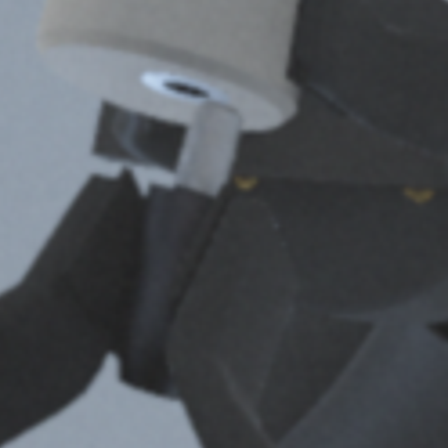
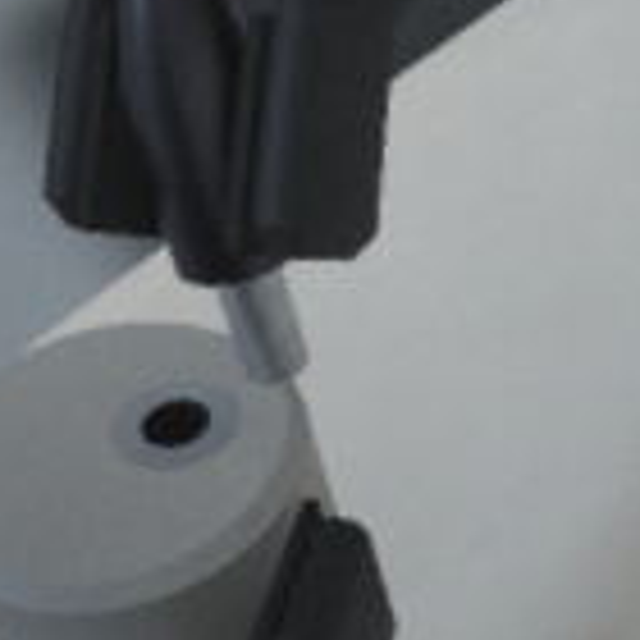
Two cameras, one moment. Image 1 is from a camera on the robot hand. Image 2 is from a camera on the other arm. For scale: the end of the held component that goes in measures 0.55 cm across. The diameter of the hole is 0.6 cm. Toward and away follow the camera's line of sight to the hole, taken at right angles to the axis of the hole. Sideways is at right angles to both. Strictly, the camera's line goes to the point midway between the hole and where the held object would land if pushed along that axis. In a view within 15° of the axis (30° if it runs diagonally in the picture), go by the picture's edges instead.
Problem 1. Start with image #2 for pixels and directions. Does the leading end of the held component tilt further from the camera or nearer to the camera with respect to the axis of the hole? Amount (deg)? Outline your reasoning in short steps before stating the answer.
Leading end at [280, 371]
20 mm back along its center line: [207, 141]
If it were straight, that would be at [225, 148]
The difference has a component of 13.2 px further from the camera
At about 6.12 px/mm, that's 13.2 / 6.12 = 2.2 mm
Its tail end leans asin(2.2 / 20) = 6° that way, so its leading end points nearer to the camera
Final answer: Nearer, 6 deg
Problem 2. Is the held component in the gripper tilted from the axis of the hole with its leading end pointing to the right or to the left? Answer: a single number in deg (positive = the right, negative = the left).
+3
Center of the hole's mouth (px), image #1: [186, 89]
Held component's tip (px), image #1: [222, 106]
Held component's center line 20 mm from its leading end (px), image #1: [175, 279]
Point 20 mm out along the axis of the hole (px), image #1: [160, 253]
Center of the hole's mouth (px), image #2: [175, 423]
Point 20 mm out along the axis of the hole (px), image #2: [106, 209]
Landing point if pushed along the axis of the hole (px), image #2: [287, 399]
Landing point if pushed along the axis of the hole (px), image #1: [226, 81]
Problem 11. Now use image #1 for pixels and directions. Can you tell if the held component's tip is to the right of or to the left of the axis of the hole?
Right
